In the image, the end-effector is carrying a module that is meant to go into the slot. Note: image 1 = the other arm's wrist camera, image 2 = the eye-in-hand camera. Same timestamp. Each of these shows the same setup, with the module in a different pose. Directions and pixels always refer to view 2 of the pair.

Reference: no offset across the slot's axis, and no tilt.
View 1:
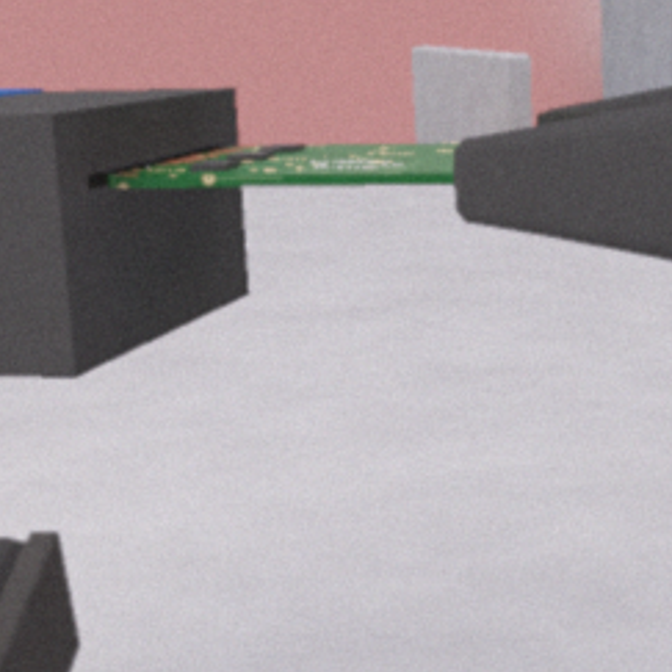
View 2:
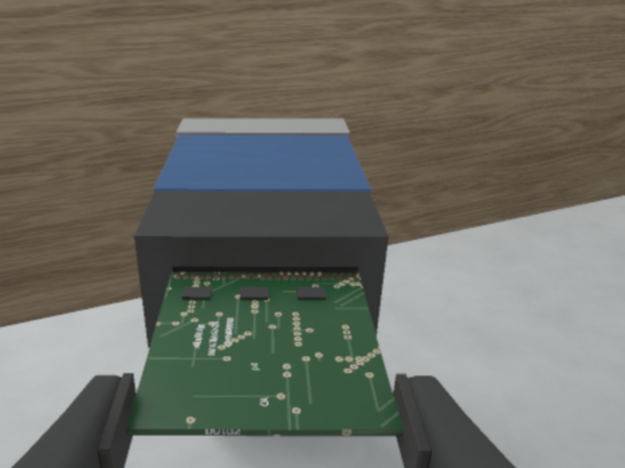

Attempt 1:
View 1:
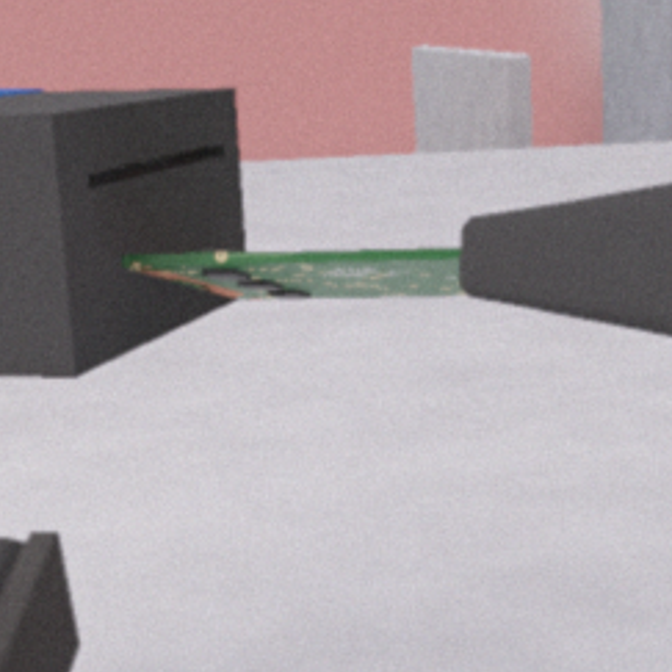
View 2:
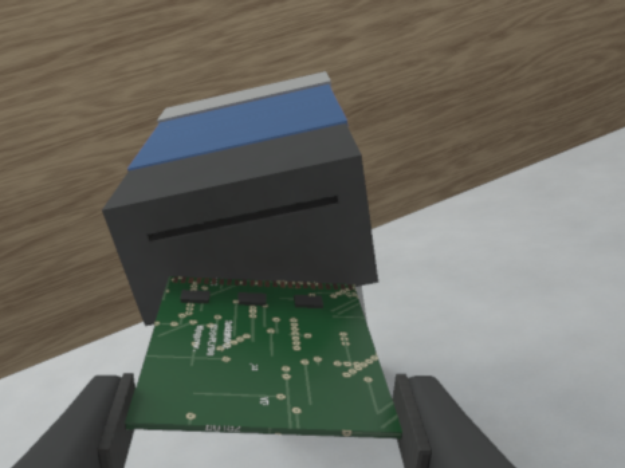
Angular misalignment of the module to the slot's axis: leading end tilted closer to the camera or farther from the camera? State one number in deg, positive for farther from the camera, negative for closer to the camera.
1
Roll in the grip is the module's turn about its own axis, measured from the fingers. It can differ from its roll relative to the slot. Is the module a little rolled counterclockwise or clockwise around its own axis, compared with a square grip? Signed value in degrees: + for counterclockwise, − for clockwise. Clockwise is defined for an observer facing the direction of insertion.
-3
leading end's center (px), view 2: (262, 282)

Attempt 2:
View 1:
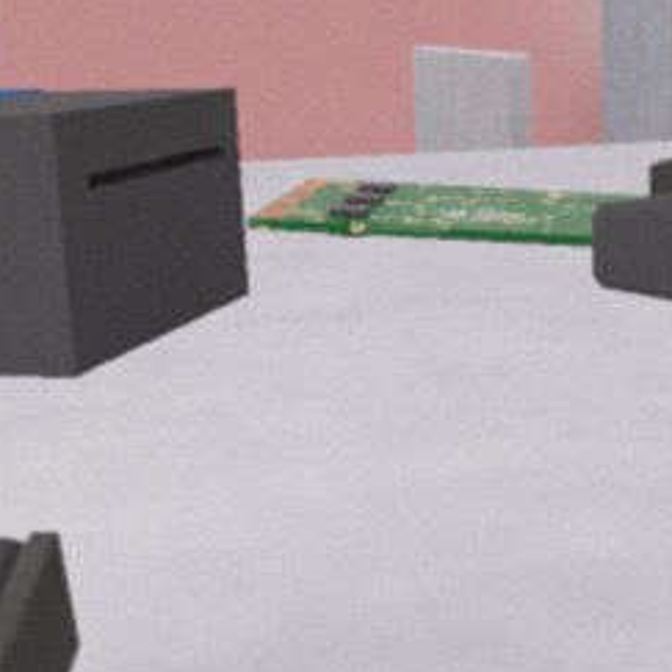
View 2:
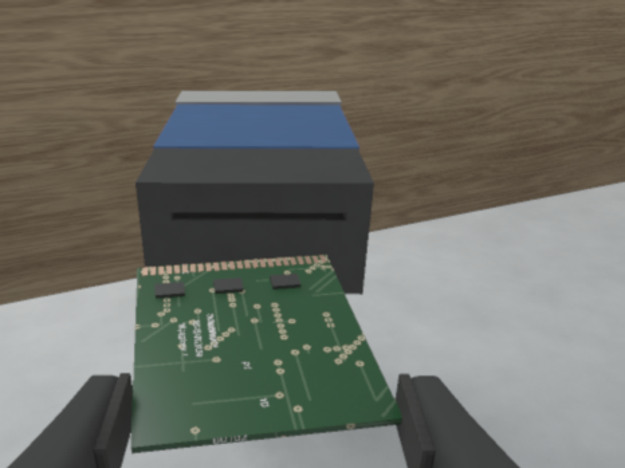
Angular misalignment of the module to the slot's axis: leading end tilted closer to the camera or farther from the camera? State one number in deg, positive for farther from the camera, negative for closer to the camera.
-4
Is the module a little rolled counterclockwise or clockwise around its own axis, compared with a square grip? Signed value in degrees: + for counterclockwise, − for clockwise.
0
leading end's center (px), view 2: (233, 263)

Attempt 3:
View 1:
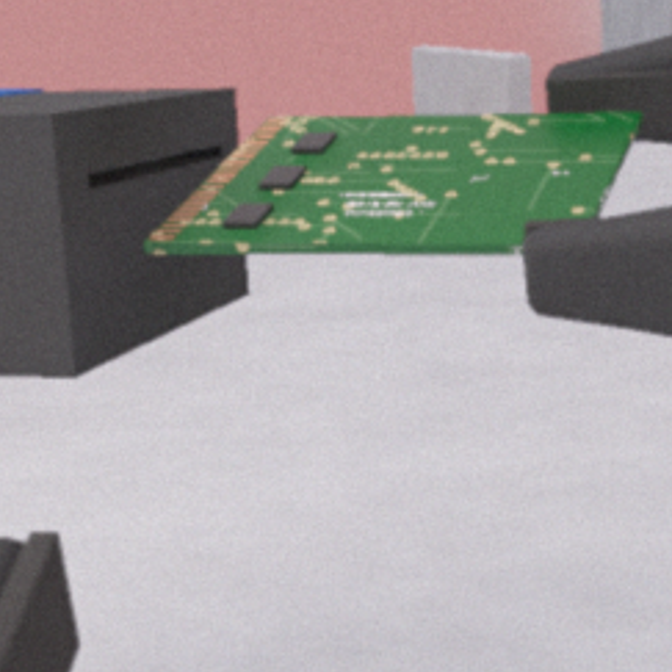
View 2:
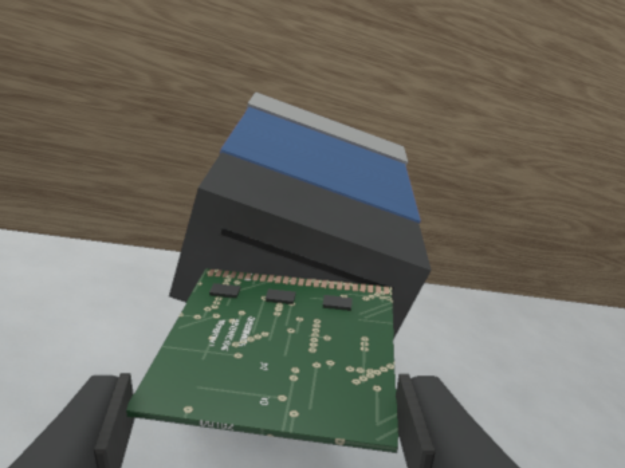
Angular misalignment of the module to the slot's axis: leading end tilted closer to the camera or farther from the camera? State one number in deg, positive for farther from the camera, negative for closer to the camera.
1
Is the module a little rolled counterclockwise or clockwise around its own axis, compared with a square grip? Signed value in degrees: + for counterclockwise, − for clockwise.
-2
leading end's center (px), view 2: (296, 280)

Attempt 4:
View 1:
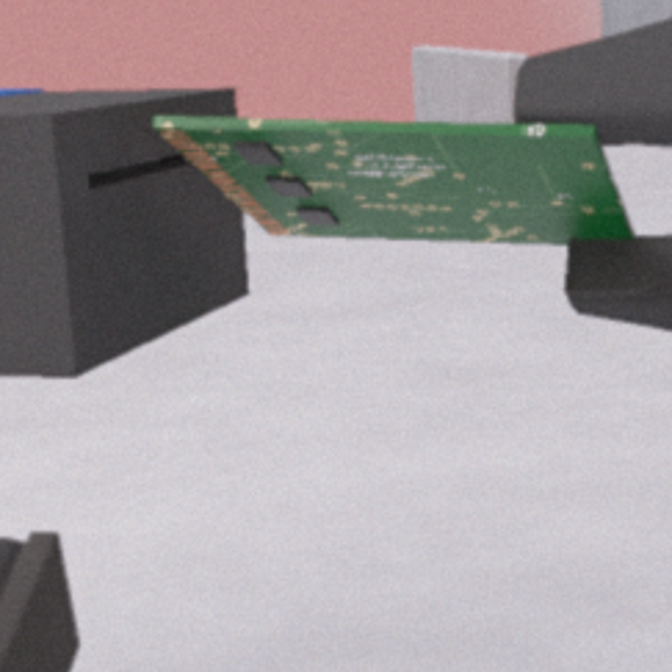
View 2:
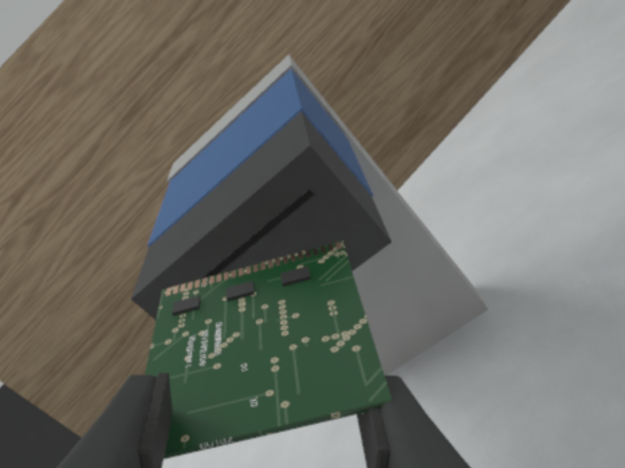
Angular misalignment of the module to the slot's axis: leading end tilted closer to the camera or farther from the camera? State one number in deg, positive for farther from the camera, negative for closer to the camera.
-1
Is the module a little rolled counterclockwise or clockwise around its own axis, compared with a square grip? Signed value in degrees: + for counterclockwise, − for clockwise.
16
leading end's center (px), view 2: (251, 267)
